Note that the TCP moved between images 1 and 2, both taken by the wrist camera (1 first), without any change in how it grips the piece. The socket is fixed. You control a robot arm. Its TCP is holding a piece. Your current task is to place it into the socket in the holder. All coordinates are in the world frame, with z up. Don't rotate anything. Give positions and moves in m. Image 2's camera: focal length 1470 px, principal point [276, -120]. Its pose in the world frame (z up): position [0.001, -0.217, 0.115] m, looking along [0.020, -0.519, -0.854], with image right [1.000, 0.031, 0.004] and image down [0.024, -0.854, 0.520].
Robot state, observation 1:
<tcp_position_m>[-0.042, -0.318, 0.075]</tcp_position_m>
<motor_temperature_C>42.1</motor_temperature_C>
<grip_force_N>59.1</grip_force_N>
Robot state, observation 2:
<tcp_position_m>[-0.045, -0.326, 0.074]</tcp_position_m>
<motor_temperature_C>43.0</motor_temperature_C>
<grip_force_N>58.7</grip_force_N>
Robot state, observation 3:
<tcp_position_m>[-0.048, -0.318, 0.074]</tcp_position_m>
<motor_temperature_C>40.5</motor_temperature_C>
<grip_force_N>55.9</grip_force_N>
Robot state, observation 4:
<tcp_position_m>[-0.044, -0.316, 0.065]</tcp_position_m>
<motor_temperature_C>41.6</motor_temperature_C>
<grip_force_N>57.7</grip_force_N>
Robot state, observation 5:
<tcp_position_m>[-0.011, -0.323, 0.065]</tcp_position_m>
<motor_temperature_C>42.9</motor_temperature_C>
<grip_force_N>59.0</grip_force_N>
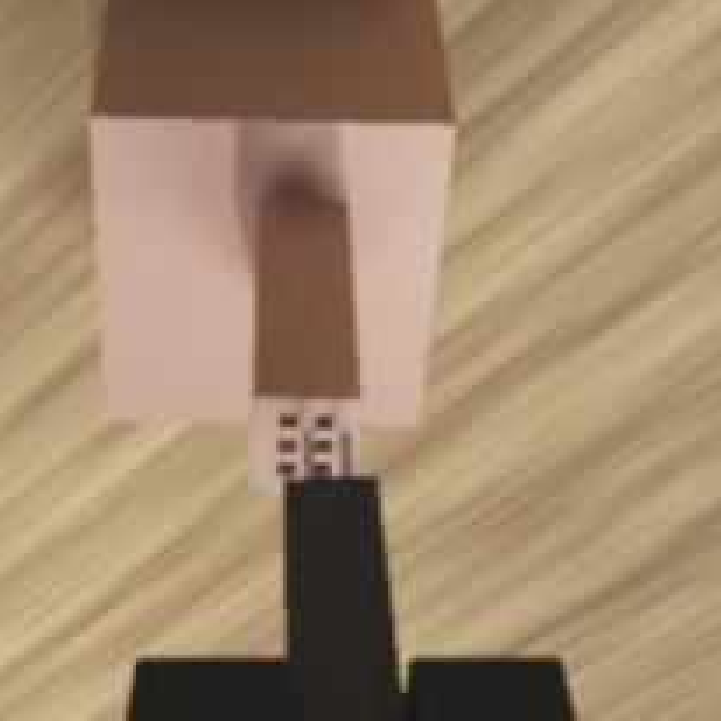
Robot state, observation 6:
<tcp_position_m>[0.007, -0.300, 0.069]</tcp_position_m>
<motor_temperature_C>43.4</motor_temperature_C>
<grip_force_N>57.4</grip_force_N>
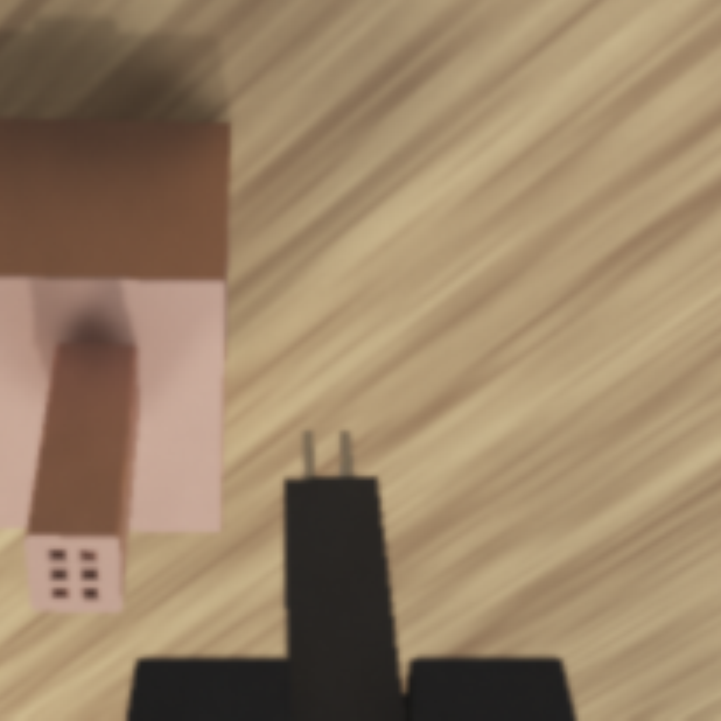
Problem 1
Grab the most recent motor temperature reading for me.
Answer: 43.4 C

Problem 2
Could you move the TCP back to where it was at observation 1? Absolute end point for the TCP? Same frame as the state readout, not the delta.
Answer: [-0.042, -0.318, 0.075]
